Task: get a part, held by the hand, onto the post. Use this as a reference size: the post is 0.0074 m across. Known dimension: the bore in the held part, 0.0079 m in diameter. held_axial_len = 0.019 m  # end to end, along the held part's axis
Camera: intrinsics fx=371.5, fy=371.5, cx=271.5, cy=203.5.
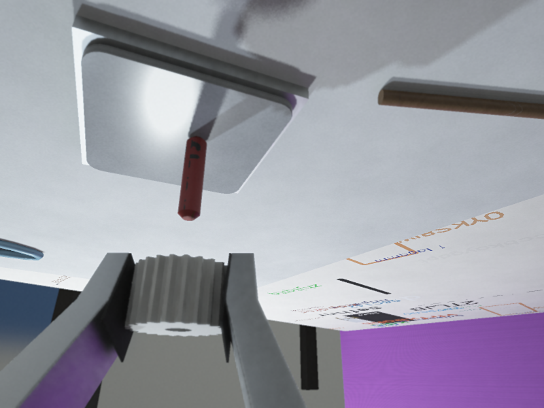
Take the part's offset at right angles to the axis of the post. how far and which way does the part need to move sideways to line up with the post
1 mm left
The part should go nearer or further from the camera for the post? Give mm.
Nearer, 4 mm.
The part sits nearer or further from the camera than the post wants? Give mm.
Further, 4 mm.
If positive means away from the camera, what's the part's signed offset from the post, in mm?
+4 mm
